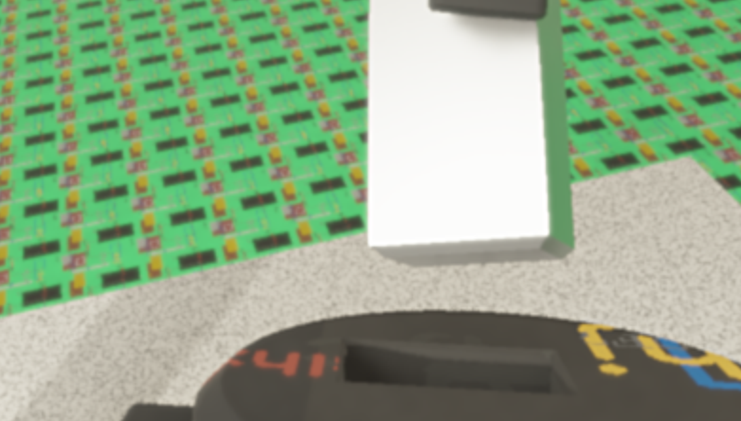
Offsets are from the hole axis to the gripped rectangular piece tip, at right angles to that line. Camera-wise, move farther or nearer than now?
Nearer
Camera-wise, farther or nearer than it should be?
Farther
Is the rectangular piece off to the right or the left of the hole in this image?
The right
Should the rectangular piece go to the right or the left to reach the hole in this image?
The left
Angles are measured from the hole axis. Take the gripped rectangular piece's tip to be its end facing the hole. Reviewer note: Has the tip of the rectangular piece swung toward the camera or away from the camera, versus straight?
The tip has swung 20° toward the camera.
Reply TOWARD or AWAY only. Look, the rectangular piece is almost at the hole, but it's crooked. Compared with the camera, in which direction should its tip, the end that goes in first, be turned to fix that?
AWAY
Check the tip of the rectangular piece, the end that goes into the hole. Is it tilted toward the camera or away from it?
Toward the camera
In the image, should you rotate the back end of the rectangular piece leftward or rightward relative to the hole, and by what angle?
Rightward, 4°
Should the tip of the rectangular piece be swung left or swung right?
It should be swung left.
